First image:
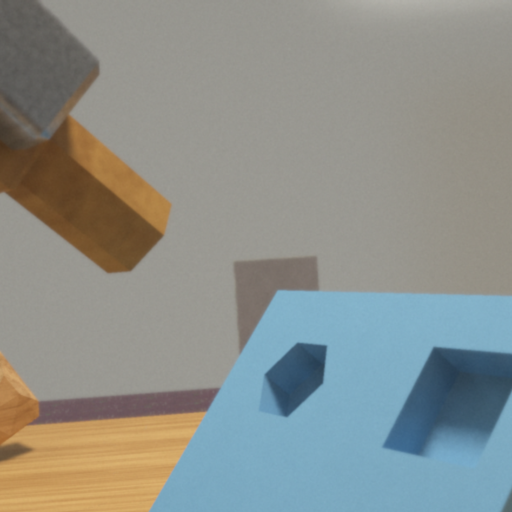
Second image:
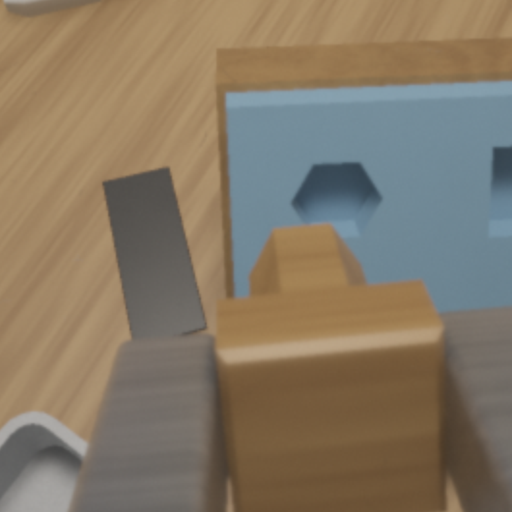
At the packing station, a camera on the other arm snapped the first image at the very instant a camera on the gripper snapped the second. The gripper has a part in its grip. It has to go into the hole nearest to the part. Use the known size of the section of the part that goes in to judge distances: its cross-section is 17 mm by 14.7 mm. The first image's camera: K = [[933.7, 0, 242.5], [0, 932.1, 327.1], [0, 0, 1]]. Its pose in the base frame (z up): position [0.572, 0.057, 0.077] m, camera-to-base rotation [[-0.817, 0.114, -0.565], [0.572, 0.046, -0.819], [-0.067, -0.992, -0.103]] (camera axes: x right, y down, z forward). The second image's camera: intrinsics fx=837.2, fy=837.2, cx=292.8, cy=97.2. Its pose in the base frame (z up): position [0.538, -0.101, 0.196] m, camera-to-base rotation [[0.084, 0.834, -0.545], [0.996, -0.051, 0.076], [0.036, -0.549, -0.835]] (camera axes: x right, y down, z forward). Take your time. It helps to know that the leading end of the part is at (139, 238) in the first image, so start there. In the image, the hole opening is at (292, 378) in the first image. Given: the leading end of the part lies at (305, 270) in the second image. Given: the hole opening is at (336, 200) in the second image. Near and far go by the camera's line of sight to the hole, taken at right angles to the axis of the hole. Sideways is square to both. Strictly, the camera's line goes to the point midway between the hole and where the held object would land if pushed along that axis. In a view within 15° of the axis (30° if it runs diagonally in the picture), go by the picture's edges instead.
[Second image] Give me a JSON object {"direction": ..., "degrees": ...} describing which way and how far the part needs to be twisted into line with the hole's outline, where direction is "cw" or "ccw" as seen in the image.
{"direction": "cw", "degrees": 2.7}
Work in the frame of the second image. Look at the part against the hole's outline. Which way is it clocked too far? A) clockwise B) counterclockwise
B
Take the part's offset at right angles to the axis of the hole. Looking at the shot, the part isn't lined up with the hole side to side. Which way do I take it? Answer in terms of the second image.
Right
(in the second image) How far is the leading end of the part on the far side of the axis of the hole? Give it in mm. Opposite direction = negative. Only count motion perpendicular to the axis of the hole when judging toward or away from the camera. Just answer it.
-7.1
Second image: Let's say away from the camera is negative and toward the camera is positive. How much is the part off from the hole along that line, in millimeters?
+7.1 mm
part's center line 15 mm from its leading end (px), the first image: (75, 186)
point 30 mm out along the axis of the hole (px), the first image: (180, 285)
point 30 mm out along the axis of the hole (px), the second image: (361, 274)
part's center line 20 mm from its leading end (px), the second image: (319, 345)
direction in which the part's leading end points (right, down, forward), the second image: [-0.08, -0.28, 0.96]
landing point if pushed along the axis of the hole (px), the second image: (287, 179)
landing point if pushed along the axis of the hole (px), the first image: (275, 352)
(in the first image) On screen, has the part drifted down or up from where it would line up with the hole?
Up
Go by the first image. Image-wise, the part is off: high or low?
High
